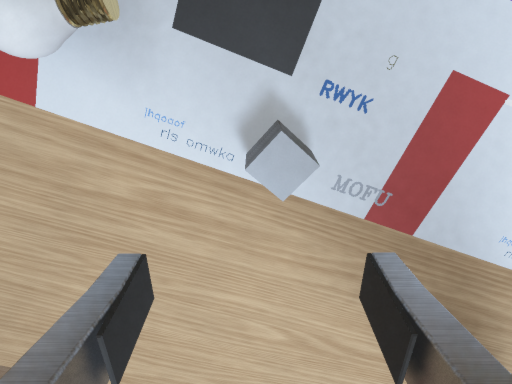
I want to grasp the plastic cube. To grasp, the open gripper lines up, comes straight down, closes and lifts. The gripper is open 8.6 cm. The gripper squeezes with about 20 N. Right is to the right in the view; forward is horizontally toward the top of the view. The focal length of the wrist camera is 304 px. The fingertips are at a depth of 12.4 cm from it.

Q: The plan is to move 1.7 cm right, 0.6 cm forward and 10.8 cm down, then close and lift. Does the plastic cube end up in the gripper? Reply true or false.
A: true

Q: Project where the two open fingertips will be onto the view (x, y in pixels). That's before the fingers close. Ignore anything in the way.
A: [219, 169] and [338, 168]

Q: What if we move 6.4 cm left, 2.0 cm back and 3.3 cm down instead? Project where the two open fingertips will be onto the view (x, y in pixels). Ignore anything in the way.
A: [55, 264] and [217, 263]

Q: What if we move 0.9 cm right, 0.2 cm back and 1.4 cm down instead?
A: [181, 260] and [373, 259]

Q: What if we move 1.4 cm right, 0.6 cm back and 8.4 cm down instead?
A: [212, 199] and [341, 198]

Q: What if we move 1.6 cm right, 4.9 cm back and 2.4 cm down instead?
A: [207, 318] and [365, 317]

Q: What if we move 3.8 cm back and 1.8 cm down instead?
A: [172, 311] and [340, 310]

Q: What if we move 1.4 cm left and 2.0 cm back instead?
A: [126, 312] and [324, 312]

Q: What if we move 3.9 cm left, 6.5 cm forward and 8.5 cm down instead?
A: [112, 86] and [263, 85]
